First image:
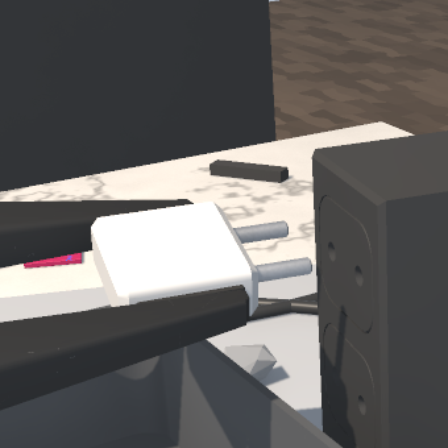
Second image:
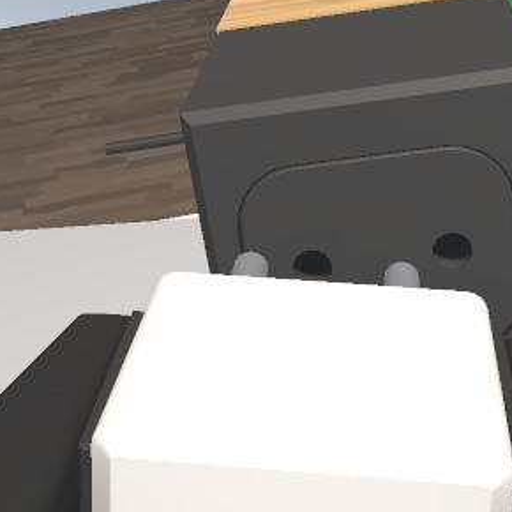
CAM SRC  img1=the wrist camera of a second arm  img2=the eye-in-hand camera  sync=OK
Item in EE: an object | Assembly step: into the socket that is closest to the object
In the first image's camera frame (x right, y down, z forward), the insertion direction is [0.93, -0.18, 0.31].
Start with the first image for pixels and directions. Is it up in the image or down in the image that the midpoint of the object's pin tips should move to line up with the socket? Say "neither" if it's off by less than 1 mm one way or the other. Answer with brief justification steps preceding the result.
Tip at (298, 246), socket at (344, 263)
Gap along the axis ≈ 10.2 mm
Pushed straight in, it lands at (335, 240)
Its miss has a component of 24.2 px up in the image
Scale that way ≈ 3.88 px/mm
Offset = 24.2 / 3.88 = 6.2 mm
=> Down
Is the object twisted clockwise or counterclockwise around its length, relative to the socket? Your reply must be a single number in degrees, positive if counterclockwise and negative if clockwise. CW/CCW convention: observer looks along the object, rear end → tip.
-11
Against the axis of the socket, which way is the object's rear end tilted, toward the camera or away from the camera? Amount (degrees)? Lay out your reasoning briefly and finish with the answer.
If it were straight, the object would be seen about 73° from end-on
It's seen about 74° from end-on
Its rear end leans 74 - 73 = 1° away from the camera, so its tip points toward the camera
=> Away, 1°
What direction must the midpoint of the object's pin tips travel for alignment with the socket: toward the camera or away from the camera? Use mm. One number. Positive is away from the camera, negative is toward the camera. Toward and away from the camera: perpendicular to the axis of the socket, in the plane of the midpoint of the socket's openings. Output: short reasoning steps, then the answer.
The first image: tip at (298, 246), socket at (344, 263)
The second image: tip at (326, 271), socket at (382, 259)
Let g be the gap along the axis, d the offset away from the first image's camera, and s the offset downward in the first image
s ≈ -6.2 mm
In the first image it looks 11.2 mm out along the axis: 0.94 g + 0.33 d = 11.2
In the second image it looks -7.1 mm across the axis (right is positive): -0.88 d + 0.47 s = -7.1
Solving: g = 10.2 mm, d = 4.8 mm
=> -4.8
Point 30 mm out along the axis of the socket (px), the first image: (233, 282)
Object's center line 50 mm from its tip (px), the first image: (105, 276)
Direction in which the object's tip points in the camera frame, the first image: [0.94, -0.17, 0.29]
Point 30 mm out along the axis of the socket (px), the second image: (385, 373)
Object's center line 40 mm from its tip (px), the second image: (305, 453)
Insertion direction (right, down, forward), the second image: [0.06, -0.28, 0.96]
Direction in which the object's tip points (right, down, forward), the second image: [0.08, -0.28, 0.96]
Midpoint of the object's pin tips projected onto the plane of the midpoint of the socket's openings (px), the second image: (328, 238)
